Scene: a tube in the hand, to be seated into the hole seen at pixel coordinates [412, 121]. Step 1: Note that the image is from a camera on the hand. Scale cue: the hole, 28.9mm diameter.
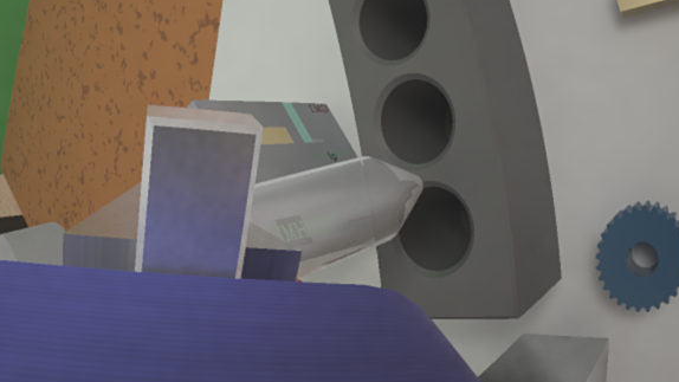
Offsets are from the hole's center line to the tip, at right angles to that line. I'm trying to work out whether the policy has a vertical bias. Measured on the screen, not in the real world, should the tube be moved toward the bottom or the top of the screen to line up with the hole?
Top
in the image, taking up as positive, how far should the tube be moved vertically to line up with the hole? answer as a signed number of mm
+20.6 mm
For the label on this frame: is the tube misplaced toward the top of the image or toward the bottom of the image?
Bottom
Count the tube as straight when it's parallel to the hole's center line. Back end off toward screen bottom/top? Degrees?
Toward screen bottom, 7°
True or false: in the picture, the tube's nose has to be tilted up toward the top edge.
False
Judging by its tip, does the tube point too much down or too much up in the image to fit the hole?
up
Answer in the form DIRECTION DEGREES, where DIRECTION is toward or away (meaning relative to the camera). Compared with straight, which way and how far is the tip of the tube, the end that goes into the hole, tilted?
toward 7
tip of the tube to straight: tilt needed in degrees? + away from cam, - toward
+7°
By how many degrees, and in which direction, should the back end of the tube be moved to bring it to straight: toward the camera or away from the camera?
7°, toward the camera
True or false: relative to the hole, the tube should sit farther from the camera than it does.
True
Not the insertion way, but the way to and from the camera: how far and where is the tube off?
3.7 mm too close to the camera
